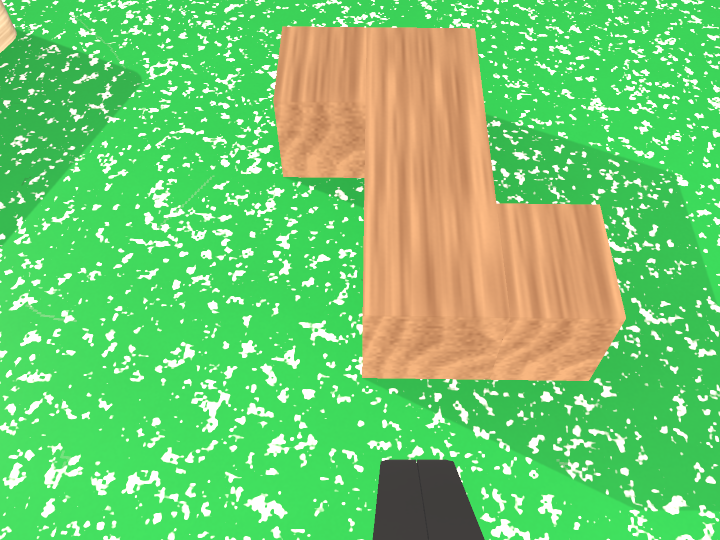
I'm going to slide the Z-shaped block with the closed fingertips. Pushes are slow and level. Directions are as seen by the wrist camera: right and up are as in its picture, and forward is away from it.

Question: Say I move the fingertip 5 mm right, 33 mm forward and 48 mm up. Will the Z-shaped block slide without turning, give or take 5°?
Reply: Yes

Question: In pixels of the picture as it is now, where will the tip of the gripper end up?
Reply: (425, 212)

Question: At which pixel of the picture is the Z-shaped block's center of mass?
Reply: (423, 189)

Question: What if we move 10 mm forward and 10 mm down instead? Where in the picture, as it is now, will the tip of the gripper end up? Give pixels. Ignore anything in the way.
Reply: (411, 509)

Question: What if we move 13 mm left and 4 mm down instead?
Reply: (341, 491)

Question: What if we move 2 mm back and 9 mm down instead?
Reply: (416, 526)

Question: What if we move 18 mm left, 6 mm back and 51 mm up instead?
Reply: (310, 176)

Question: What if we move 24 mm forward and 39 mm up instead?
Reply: (407, 250)
